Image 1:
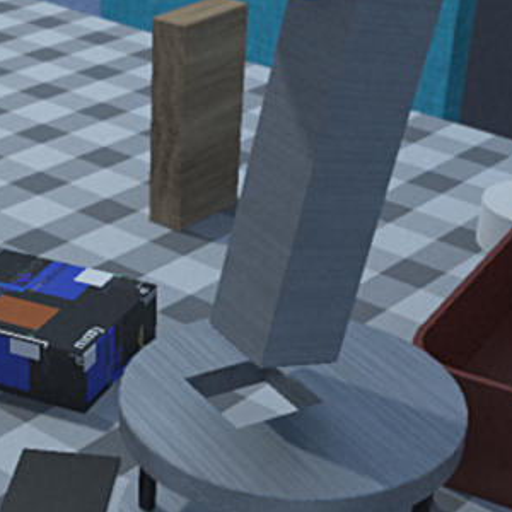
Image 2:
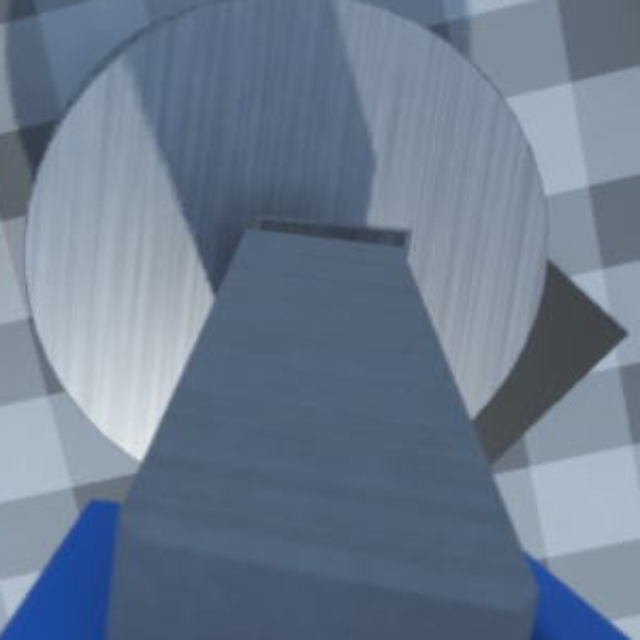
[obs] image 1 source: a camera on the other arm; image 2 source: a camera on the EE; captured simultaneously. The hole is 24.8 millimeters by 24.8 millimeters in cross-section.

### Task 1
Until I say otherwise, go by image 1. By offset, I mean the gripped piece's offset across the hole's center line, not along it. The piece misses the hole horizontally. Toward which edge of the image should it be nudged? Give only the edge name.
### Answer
left
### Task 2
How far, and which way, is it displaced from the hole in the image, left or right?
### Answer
3.9 mm right
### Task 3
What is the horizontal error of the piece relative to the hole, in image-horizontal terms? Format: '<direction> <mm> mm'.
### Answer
right 3.9 mm
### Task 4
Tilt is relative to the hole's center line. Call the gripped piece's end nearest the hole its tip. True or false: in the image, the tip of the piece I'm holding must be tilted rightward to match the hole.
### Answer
True
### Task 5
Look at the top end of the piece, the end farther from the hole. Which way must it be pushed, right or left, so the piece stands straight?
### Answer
Left
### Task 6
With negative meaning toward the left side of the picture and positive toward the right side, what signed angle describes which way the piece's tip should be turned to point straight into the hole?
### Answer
+10°
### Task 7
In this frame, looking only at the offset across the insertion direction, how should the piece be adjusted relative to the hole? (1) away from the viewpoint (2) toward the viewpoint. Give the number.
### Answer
2
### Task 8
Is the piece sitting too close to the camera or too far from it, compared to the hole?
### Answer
Too far
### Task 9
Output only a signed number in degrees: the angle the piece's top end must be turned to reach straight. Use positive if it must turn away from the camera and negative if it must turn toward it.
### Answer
-6
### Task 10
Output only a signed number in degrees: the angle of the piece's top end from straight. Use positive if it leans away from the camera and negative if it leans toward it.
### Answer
6
